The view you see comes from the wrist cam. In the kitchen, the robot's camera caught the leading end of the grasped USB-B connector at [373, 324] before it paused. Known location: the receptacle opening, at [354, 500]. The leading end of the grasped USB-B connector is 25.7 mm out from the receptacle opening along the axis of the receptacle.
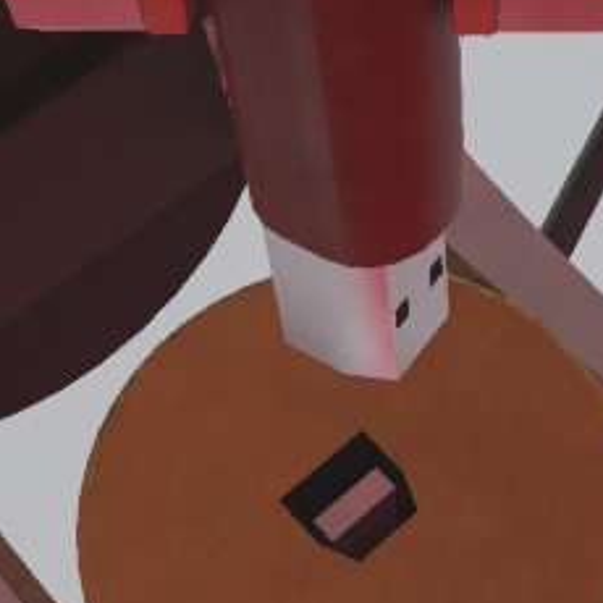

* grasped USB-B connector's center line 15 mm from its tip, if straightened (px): [366, 192]
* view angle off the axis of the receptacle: 20 degrees
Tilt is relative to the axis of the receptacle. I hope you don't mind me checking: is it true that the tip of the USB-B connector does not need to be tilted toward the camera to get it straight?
Yes
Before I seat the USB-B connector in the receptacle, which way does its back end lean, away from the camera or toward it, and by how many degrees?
Away from the camera, by 9 degrees.
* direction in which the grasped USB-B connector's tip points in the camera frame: [0.06, 0.61, 0.79]
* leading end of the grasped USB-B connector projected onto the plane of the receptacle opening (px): [380, 477]
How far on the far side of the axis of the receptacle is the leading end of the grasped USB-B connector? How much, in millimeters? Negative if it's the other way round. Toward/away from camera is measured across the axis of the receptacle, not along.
1.6
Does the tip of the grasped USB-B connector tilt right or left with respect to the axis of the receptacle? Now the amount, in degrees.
2 degrees right
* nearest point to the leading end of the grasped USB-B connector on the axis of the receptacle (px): [340, 350]
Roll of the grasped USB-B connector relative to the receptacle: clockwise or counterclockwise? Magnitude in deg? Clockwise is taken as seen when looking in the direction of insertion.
14 degrees counterclockwise
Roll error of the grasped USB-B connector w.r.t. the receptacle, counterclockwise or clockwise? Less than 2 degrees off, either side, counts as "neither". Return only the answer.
counterclockwise
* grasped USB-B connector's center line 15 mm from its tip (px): [352, 155]
